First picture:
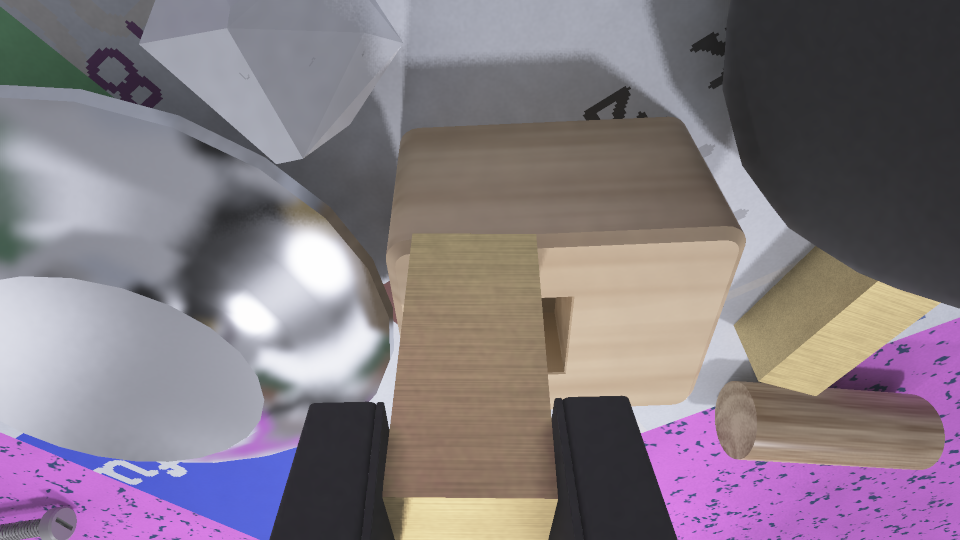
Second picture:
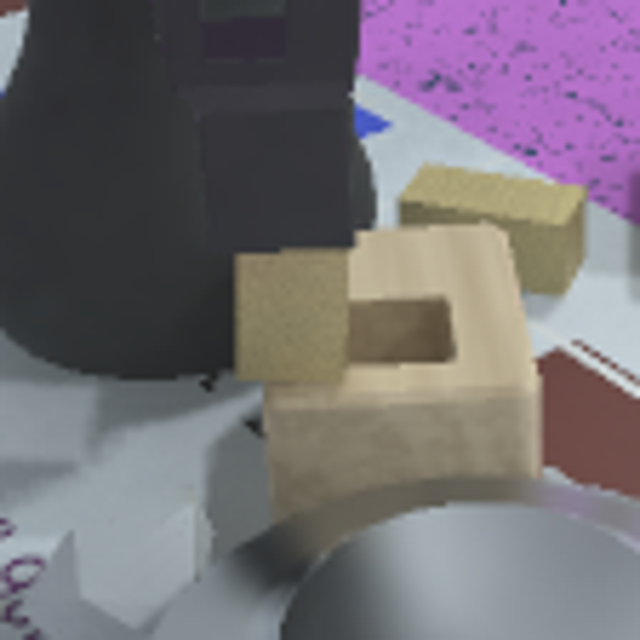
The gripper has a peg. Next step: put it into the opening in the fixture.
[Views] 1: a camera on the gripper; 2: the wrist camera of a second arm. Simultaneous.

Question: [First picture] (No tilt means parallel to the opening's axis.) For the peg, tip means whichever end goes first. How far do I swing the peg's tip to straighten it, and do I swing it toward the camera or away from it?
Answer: 4.1°, away from the camera

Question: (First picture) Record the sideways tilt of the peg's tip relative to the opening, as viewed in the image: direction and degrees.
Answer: Right, 2.3°

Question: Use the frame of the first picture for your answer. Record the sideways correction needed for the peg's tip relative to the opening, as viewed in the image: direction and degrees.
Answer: Left, 2.3°

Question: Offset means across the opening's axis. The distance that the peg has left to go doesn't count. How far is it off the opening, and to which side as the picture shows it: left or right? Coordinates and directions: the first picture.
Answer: 5 mm to the left

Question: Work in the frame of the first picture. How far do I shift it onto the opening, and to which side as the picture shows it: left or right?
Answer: 5 mm to the right

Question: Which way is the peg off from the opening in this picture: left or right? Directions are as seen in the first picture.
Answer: left

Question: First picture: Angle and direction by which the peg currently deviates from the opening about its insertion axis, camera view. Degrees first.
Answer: 1.7° clockwise

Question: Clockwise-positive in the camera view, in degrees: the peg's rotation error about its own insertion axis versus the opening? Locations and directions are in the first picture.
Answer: 1.7°

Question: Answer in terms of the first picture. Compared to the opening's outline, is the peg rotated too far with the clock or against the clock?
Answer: with

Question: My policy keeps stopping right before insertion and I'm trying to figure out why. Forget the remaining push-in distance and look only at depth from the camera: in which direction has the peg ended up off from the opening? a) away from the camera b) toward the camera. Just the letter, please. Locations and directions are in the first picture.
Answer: b

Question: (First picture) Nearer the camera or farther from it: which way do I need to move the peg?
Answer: Farther from it.
